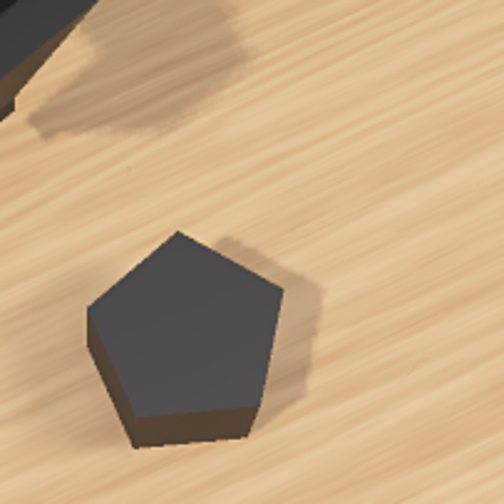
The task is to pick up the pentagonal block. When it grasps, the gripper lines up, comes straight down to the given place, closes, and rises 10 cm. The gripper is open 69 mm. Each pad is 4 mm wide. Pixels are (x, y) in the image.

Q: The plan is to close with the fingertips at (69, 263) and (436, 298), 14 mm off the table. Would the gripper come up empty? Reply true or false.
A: true
